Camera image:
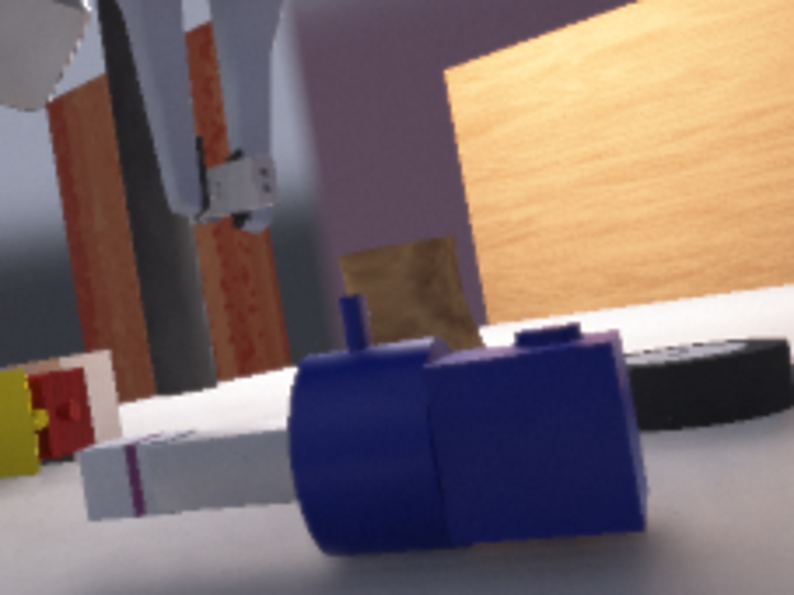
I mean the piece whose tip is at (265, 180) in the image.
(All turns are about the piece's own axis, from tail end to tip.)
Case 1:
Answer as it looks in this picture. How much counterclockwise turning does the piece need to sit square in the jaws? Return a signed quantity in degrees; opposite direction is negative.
-18
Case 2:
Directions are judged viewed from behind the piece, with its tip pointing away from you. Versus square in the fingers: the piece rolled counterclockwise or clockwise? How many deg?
clockwise, 18°
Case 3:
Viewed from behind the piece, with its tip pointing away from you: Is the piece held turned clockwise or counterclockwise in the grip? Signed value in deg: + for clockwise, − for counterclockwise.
18
